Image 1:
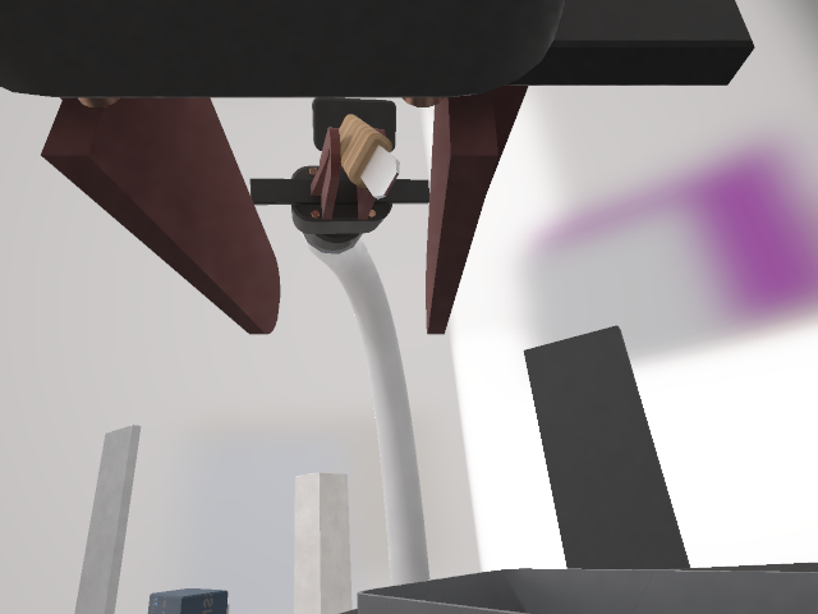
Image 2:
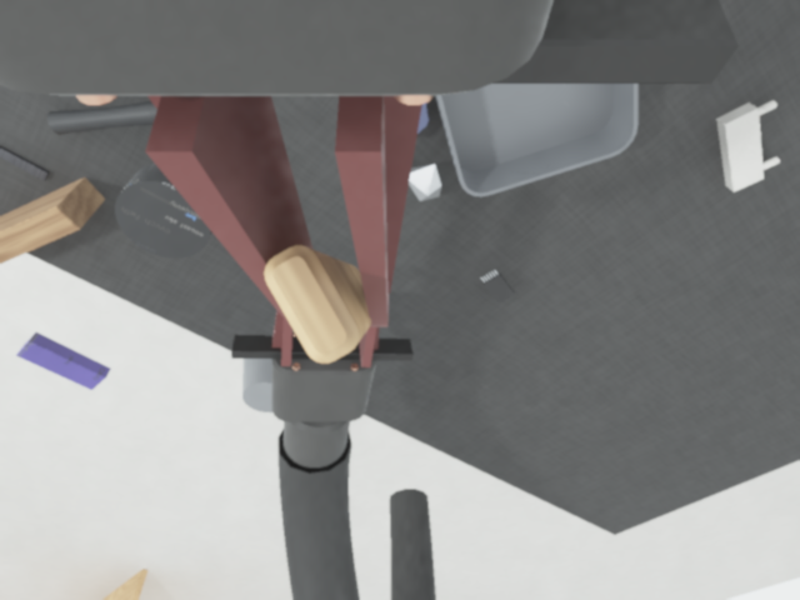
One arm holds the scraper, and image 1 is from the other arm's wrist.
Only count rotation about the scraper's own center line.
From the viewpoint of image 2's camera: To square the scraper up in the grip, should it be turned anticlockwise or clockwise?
clockwise
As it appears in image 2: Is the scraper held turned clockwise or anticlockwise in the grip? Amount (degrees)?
30° anticlockwise
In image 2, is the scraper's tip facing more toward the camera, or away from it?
away
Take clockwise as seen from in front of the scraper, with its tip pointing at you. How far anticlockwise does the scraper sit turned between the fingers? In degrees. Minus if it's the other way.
-30
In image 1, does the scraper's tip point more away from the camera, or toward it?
toward
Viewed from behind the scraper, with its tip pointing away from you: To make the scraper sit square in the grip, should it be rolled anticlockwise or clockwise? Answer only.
clockwise
